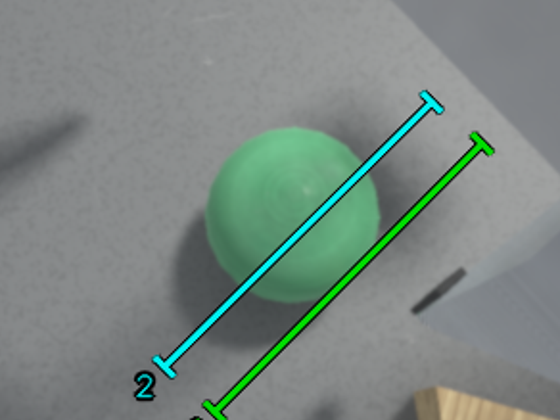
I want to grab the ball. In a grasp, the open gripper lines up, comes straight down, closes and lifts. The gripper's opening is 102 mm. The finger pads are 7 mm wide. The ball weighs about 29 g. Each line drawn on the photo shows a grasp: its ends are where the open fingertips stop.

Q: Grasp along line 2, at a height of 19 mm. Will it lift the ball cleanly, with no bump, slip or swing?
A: Yes.
